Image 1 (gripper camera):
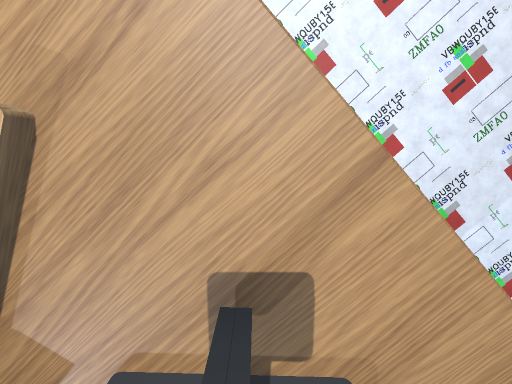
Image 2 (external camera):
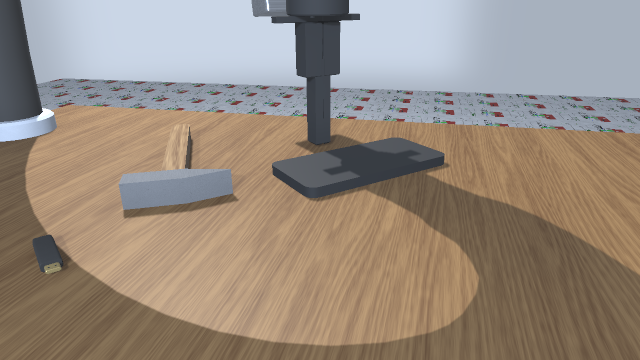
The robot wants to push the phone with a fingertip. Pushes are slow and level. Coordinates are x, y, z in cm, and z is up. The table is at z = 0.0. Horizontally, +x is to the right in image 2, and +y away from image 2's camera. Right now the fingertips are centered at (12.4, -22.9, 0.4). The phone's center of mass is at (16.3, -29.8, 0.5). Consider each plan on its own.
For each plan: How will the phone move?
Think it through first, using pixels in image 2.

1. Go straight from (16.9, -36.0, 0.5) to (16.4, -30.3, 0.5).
Center of mass: (360, 163)
Path: (374, 188) to (362, 165)
Looking along the push, its line passes 0.1 cm right of the center of mass.
That leaves almost no lever to turn it.
Answer: It slides along with almost no turn.

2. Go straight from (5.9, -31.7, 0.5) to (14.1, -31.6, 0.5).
Center of mass: (360, 163)
Path: (247, 171) to (337, 170)
Looking along the push, its line passes 1.8 cm right of the center of mass.
Pushing on the right turns it counterclockwise.
Answer: It slides, and turns counterclockwise by about 10° (seen from above).

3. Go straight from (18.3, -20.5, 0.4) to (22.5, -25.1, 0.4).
Center of mass: (360, 163)
Path: (371, 135) to (416, 147)
Looking along the push, its line passes 7.8 cm left of the center of mass.
Pushing on the left turns it clockwise.
Answer: It slides, and turns clockwise by about 20° (seen from above).

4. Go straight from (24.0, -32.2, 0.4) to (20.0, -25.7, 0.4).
Center of mass: (360, 163)
Path: (449, 172) to (392, 149)
Looking along the push, its line passes 5.3 cm right of the center of mass.
Pushing on the right turns it counterclockwise.
Answer: It slides, and turns counterclockwise by about 35° (seen from above).

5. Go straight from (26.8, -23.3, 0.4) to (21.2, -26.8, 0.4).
Center of mass: (360, 163)
Path: (453, 142) to (406, 153)
The line of the push goes through the center of mass.
That leaves almost no lever to turn it.
Answer: It slides along with almost no turn.

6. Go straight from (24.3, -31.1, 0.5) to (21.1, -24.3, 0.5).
Center of mass: (360, 163)
Path: (449, 166) to (401, 144)
Looking along the push, its line passes 6.7 cm right of the center of mass.
Pushing on the right turns it counterclockwise.
Answer: It slides, and turns counterclockwise by about 35° (seen from above).

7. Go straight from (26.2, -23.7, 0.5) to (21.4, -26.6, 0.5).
Center of mass: (360, 163)
Path: (448, 142) to (408, 151)
The line of the push goes through the center of mass.
That leaves almost no lever to turn it.
Answer: It slides along with almost no turn.

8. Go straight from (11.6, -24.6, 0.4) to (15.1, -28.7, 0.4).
Center of mass: (360, 163)
Path: (312, 147) to (347, 160)
Looking along the push, its line passes 0.2 cm right of the center of mass.
That leaves almost no lever to turn it.
Answer: It slides along with almost no turn.
